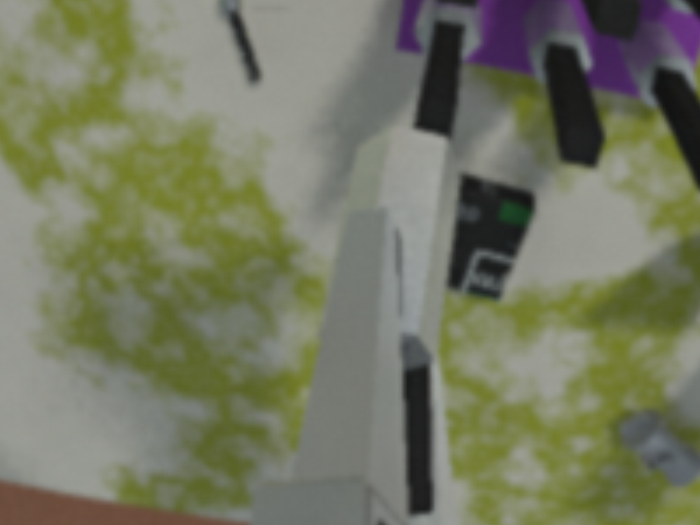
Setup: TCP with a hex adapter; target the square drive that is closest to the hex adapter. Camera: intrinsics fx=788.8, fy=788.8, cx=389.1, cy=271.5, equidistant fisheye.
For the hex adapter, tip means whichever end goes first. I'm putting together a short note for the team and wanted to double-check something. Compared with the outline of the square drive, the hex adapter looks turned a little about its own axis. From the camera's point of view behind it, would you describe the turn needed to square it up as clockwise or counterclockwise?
Counterclockwise
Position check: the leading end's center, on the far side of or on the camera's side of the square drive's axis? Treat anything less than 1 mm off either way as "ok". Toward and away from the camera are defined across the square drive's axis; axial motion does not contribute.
camera's side
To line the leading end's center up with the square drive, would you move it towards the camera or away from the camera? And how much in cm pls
0.4 cm away
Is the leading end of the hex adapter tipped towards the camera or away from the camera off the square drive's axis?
towards
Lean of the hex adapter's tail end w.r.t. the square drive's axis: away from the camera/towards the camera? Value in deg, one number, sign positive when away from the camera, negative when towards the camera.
27
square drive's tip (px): [434, 120]
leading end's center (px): [410, 156]
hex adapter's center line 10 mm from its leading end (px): [399, 219]
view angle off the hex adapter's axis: 53 deg
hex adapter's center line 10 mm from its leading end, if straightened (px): [403, 192]
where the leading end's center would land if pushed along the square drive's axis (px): [422, 96]
